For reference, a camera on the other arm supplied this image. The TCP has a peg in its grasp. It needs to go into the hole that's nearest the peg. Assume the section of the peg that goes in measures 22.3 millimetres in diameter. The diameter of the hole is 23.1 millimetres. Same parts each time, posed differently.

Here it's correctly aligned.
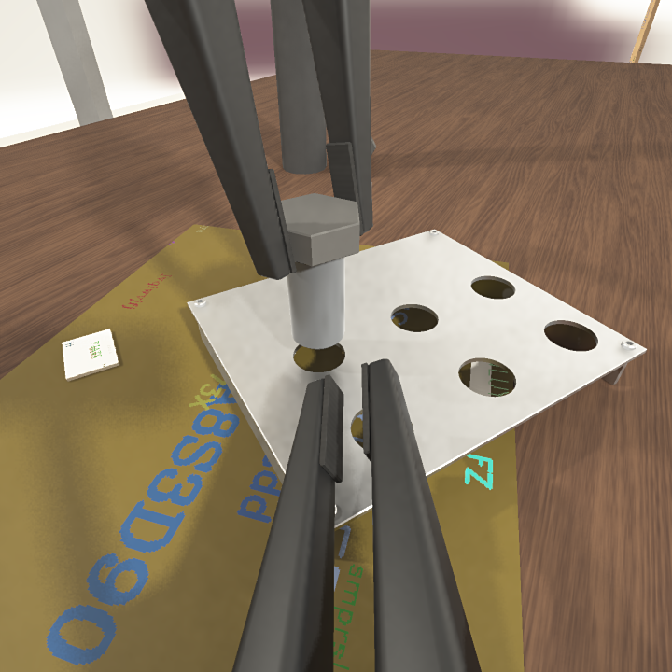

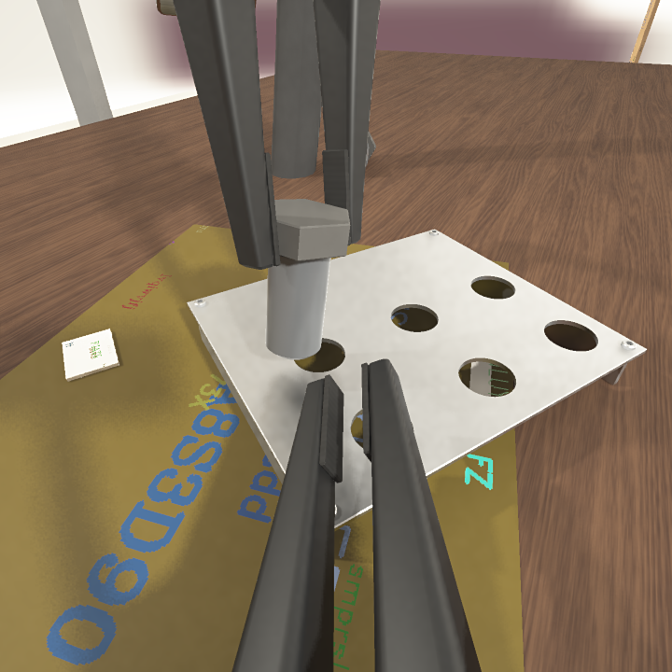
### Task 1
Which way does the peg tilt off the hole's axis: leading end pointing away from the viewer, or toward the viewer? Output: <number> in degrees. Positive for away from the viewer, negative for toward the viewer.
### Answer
-8

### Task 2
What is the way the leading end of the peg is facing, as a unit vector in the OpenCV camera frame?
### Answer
[-0.11, 0.86, 0.50]
